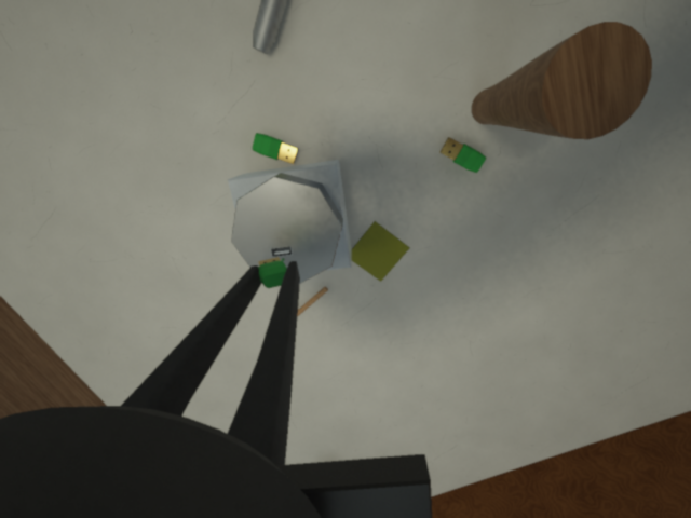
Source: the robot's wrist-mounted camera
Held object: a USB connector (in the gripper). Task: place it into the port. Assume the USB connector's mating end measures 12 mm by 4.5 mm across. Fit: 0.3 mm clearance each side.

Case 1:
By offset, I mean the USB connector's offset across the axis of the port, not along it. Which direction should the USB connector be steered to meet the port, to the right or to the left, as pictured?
It should be steered to the right.
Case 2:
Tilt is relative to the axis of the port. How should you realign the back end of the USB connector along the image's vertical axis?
Tilt it down
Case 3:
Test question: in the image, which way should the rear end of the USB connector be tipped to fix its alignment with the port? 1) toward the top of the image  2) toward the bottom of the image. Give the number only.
2
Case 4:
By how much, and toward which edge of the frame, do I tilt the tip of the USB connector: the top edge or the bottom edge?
4° toward the top edge
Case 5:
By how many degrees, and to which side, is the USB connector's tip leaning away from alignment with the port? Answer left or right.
20 degrees, left
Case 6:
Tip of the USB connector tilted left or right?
Left
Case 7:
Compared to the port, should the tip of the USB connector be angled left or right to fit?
Right.
